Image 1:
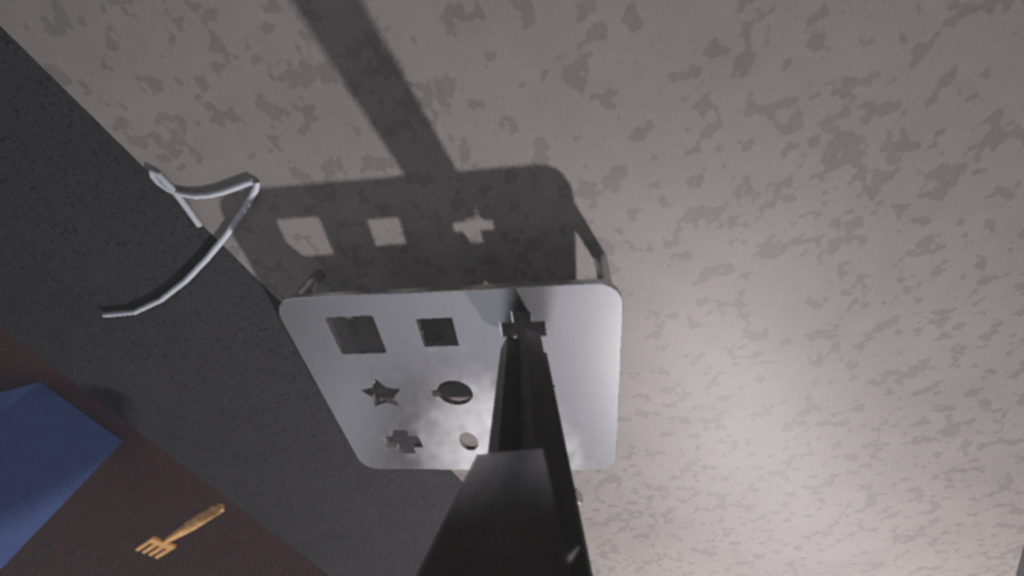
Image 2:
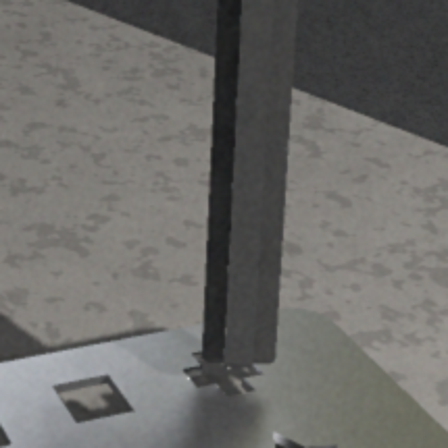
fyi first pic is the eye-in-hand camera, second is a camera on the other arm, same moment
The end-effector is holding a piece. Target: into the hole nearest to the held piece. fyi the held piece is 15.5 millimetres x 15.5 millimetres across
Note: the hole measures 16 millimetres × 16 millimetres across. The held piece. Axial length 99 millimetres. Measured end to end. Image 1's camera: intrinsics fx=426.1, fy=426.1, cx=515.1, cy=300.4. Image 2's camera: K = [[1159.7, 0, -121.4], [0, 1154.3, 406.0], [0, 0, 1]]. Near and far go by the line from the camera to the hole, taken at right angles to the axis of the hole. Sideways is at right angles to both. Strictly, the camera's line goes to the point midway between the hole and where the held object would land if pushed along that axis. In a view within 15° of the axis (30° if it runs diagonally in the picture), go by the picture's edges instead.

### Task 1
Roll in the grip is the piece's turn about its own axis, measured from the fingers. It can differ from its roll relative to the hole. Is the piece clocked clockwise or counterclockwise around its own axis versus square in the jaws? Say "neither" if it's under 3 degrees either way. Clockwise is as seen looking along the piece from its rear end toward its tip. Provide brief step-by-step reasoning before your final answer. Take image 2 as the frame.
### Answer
Across its tip, its midline runs from (206, 360) to (269, 362)
Square in the fingers, that would run from (210, 364) to (264, 359)
So it's rolled about 31° clockwise
Final answer: clockwise
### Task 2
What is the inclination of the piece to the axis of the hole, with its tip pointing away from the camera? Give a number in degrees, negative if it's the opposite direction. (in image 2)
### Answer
-23
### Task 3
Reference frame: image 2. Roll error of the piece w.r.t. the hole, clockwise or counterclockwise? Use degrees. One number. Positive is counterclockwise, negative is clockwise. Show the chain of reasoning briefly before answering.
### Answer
Across its tip, its midline runs from (206, 360) to (269, 362)
Matched to the hole, that would run from (210, 364) to (264, 359)
So it's rolled about 31° clockwise
Final answer: -31
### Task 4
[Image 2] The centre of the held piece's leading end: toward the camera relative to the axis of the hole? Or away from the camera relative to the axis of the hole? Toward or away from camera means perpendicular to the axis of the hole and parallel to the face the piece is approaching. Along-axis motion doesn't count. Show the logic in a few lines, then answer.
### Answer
Image 2: tip at (237, 361), hole at (222, 371)
Image 1: tip at (523, 349), hole at (523, 329)
Let g be the gap along the axis, d the offset away from image 2's camera, and s the offset to the right in image 2
s ≈ 2.7 mm
In image 2 it looks 2.8 mm out along the axis: 0.81 g + 0.59 d = 2.8
In image 1 it looks 7.3 mm out along the axis: 0.65 g - 0.68 d + 0.34 s = 7.3
Solving: g = 6.1 mm, d = -3.6 mm
Final answer: toward
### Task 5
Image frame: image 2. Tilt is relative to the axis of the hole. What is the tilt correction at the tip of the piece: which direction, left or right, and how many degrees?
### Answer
Left, 9°
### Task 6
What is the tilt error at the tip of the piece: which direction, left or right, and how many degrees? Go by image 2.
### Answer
Right, 9°
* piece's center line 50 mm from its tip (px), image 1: (526, 415)
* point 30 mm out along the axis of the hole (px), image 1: (517, 392)
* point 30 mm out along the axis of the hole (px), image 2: (246, 259)
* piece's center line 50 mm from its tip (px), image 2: (249, 130)
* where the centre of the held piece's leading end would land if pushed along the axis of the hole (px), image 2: (232, 383)
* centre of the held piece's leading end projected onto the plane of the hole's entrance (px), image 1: (524, 338)
